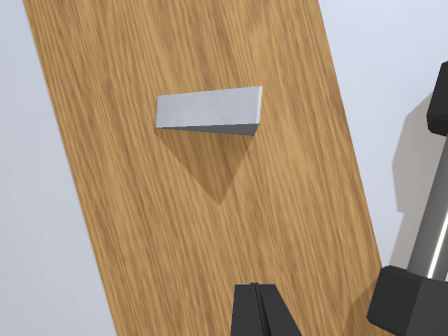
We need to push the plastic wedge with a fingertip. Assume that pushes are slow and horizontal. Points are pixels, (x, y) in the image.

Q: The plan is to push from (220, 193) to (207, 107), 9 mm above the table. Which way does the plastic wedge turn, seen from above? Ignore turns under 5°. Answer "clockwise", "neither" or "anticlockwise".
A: clockwise

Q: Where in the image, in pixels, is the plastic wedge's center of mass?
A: (220, 112)

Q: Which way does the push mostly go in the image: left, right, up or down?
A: up
